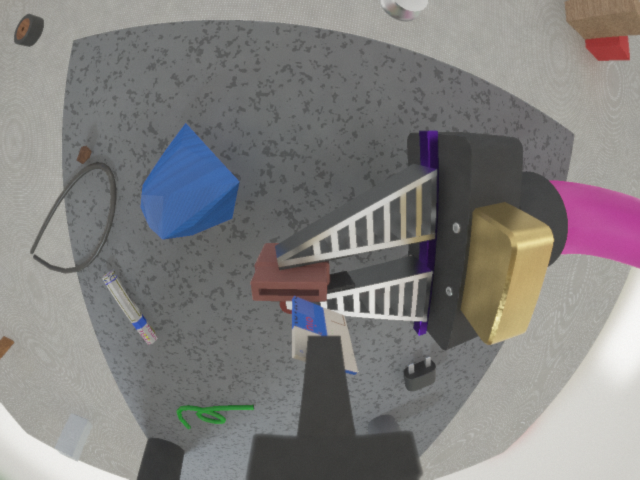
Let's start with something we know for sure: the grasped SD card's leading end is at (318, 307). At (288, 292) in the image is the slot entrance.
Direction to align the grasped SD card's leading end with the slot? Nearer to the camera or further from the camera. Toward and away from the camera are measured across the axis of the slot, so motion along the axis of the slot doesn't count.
Nearer
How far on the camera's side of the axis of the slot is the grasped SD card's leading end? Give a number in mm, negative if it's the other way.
-5.3
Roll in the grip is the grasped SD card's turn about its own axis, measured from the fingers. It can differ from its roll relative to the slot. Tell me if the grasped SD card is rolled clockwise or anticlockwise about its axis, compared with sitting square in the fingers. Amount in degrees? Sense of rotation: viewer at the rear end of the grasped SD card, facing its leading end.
Clockwise, 29°
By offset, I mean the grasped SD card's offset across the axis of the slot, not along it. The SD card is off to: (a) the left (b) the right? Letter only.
b
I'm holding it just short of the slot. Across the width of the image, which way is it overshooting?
To the right.
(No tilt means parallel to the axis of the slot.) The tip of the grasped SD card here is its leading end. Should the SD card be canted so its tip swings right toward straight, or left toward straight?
Right
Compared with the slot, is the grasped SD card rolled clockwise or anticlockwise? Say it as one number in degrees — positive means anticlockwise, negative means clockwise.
-29
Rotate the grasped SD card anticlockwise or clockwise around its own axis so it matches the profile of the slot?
Anticlockwise
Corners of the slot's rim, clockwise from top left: (258, 288), (319, 289), (319, 296), (259, 295)
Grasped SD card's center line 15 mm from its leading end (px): (322, 331)
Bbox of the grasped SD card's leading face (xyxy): [292, 295, 344, 318]
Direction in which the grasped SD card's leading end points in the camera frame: [-0.08, -0.41, 0.91]
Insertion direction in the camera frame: [0.00, -0.37, 0.93]
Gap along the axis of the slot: 1.3 mm
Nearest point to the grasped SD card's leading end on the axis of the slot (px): (288, 294)
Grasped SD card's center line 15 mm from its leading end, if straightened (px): (318, 330)
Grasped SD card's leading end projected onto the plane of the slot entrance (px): (318, 305)
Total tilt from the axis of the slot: 5°
